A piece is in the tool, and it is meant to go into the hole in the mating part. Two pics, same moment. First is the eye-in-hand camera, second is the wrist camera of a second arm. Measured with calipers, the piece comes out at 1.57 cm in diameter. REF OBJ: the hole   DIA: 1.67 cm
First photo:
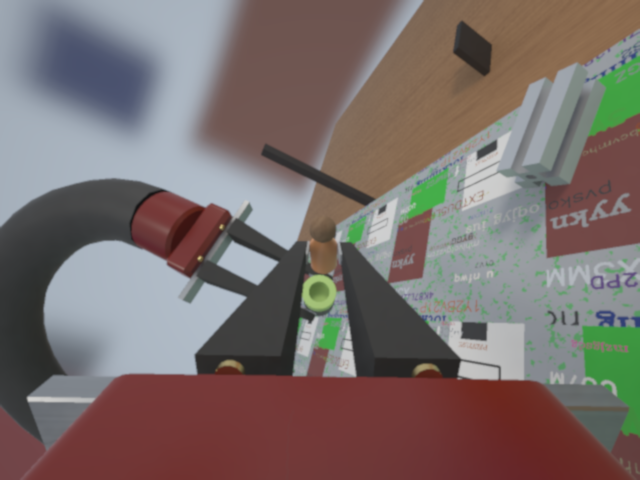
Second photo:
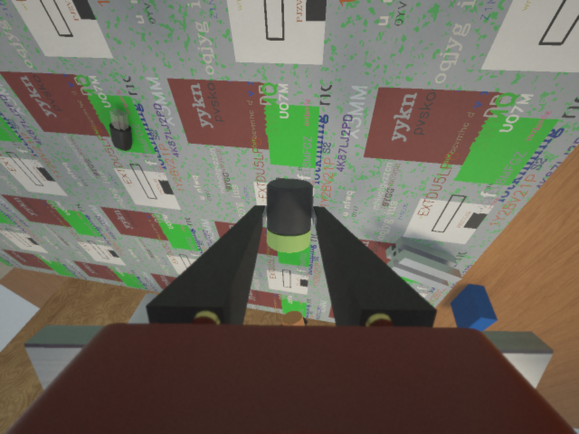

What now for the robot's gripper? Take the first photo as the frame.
Swing the piece's rear end 16° down in the image, pivoting on its leading end. Shift the piece 2.8 mm left and 2.7 mm down in the image. Then slide it straight in.
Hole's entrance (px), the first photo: (319, 291)
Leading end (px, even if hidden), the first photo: (323, 263)
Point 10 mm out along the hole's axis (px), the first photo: (319, 288)
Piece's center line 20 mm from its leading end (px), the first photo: (323, 242)
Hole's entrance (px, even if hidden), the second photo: (288, 242)
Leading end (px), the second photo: (291, 316)
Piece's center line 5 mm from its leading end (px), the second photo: (293, 322)
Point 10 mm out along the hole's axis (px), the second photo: (288, 255)
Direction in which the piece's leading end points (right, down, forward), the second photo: [-0.22, -0.95, -0.21]
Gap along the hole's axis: 62.2 mm
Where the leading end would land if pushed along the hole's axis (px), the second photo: (294, 241)
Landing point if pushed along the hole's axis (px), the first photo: (322, 288)
